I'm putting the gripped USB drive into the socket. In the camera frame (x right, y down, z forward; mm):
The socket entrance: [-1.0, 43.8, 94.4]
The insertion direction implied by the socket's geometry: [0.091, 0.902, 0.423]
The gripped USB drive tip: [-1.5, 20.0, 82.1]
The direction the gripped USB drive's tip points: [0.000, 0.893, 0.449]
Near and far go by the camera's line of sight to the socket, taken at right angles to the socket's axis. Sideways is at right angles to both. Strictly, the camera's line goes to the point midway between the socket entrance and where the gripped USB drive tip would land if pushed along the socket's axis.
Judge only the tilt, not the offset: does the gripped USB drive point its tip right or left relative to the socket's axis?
left
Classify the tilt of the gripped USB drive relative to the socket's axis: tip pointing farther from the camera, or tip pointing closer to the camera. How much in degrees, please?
farther, 2°
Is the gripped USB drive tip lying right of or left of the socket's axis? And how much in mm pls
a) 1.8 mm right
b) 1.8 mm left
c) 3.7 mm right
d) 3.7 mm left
a
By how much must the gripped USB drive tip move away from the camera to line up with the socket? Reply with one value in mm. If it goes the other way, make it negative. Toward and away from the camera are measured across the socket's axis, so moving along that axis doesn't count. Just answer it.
1.3
